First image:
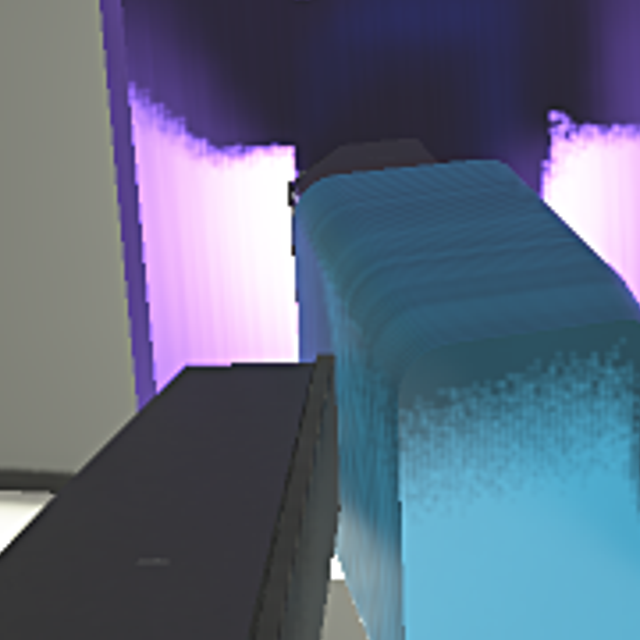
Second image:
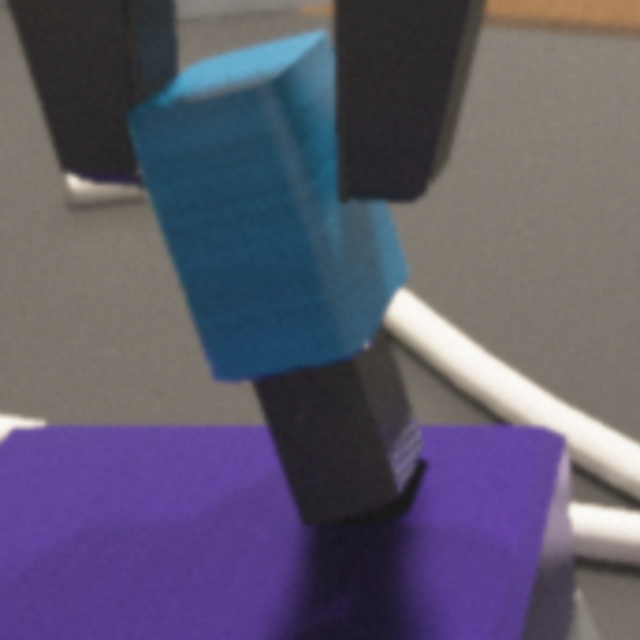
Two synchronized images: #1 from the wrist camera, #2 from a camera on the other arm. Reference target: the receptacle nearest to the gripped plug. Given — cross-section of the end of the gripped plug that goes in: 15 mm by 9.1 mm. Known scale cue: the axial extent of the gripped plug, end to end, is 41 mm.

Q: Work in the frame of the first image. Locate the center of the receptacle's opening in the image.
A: (358, 248)
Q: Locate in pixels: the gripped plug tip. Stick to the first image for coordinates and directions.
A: (356, 242)
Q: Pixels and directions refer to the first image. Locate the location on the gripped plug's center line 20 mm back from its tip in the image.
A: (427, 353)
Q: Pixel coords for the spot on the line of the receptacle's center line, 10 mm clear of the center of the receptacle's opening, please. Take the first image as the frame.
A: (358, 302)
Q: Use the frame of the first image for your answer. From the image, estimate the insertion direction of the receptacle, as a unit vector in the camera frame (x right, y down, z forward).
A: [-0.06, -0.18, 0.98]
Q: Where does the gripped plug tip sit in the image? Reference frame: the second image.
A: (368, 480)
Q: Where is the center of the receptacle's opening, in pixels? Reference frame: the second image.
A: (370, 486)
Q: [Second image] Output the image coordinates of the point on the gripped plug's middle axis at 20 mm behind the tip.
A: (303, 289)
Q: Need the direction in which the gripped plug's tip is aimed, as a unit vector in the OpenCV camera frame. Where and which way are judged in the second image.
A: [0.27, 0.92, 0.28]
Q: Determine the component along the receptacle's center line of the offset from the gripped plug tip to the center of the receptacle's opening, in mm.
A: 1
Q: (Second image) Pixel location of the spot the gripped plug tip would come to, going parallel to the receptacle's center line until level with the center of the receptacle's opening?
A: (369, 491)
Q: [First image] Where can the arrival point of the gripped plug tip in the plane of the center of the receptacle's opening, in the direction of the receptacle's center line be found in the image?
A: (356, 237)
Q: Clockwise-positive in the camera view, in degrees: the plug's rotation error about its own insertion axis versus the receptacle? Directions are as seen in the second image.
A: 2°
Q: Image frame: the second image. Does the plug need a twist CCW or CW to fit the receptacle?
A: It needs a 2° twist CCW.
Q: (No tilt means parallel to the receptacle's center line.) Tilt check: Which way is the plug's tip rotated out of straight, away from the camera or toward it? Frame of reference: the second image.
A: The tip is rotated 3° toward the camera.
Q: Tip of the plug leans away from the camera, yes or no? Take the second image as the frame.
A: No
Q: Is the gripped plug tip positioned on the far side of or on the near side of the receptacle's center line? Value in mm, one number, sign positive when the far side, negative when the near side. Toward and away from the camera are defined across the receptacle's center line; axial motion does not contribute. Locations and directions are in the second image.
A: -1
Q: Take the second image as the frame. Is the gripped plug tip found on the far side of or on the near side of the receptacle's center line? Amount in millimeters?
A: 1 mm to the near side
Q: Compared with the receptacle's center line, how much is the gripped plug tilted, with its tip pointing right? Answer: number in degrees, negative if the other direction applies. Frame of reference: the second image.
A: 12
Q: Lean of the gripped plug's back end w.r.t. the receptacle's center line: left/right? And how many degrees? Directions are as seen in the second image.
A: 12° left
